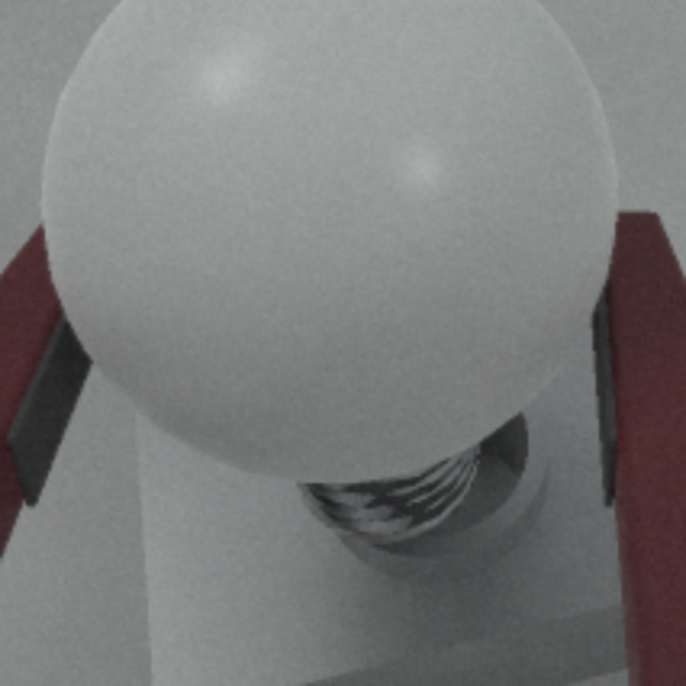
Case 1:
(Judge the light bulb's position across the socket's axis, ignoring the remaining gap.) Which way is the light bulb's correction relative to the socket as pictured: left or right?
Right
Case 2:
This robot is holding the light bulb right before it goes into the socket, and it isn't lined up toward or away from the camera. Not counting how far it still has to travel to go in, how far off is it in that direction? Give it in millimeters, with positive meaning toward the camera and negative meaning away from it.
+2.1 mm
